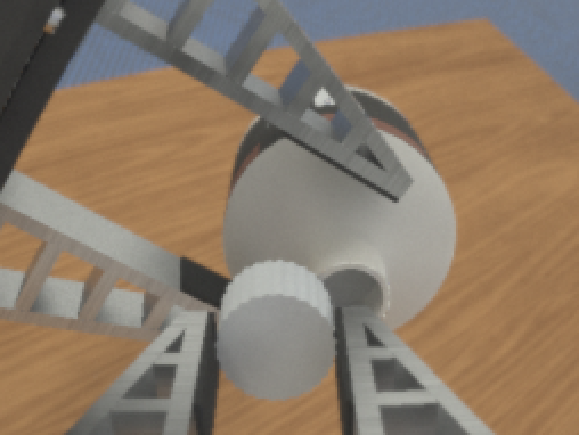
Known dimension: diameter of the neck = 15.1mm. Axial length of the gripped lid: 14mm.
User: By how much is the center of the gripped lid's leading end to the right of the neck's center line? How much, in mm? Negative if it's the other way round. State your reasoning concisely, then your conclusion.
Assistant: Leading end at (276, 311), neck at (349, 299)
Gap along the axis ≈ 3.8 mm
Pushed straight on, it lands at (276, 300)
Its miss has a component of 72.8 px to the left
Scale that way ≈ 5.57 px/mm
Offset = 72.8 / 5.57 = 13.1 mm
=> -13.1
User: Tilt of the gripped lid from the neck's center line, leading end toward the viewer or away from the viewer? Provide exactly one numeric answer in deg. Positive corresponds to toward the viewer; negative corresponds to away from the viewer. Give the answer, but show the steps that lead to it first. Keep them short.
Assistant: If it were straight, the gripped lid would be seen about 29° from end-on
It's seen about 25° from end-on
Its rear end leans 29 - 25 = 4° toward the viewer, so its leading end points away from the viewer
=> -4
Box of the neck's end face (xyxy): [307, 262, 390, 335]
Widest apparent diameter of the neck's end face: 84 px
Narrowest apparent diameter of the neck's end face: 73 px
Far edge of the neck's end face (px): (351, 335)
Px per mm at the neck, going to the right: 5.5
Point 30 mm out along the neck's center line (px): (364, 396)
